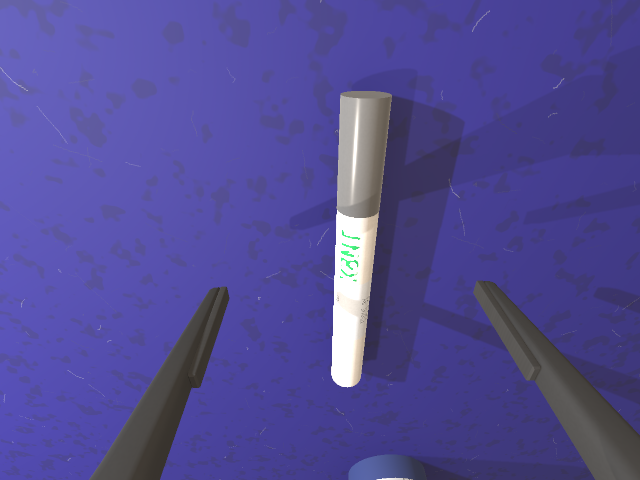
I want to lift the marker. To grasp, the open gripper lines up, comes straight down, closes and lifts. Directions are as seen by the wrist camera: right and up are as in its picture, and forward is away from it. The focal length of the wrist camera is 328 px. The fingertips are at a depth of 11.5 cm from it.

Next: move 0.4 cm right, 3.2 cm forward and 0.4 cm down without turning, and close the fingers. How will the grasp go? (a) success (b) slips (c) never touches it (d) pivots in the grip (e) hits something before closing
a
